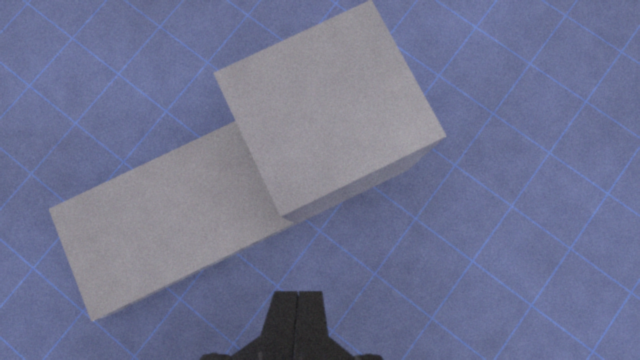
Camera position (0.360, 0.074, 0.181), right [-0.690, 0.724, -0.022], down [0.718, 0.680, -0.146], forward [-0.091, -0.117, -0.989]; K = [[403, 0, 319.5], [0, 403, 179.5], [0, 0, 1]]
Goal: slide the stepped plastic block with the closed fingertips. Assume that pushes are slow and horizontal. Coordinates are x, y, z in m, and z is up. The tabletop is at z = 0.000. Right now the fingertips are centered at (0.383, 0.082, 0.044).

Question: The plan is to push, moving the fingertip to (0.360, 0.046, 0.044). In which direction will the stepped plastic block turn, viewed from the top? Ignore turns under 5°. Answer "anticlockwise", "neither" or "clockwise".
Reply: neither
